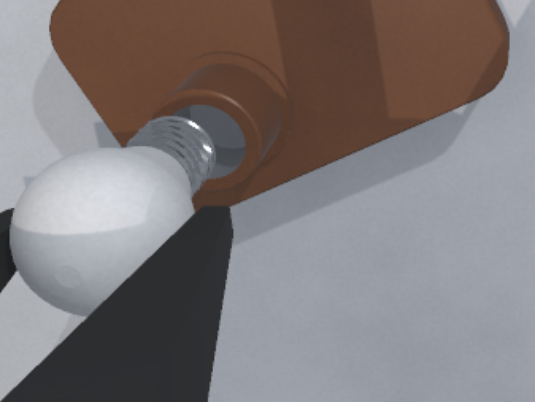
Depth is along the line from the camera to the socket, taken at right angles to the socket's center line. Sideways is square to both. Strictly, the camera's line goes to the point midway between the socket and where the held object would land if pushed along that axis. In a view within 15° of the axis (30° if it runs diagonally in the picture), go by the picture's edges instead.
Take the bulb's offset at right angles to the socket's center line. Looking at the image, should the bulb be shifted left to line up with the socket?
No
